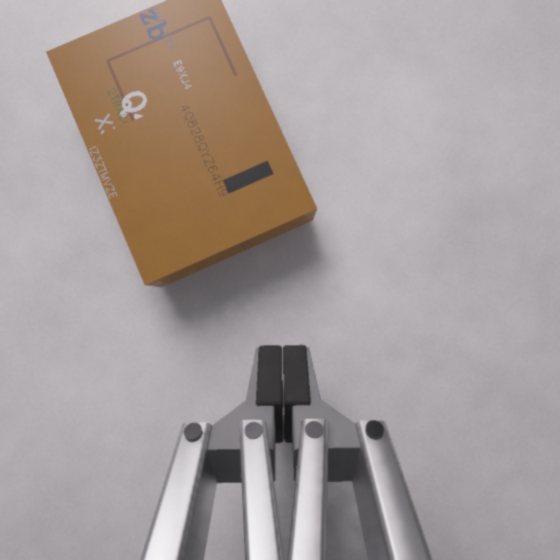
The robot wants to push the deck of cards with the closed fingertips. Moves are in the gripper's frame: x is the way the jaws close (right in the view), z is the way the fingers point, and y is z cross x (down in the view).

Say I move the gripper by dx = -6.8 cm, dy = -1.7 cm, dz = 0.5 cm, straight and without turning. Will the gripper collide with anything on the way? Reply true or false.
false

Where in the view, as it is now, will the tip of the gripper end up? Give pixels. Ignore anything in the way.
(64, 322)

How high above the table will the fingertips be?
2.0 cm

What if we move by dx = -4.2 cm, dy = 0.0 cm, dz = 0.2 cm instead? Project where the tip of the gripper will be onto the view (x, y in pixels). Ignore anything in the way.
(158, 362)

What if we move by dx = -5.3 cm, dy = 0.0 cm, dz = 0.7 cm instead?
(131, 351)
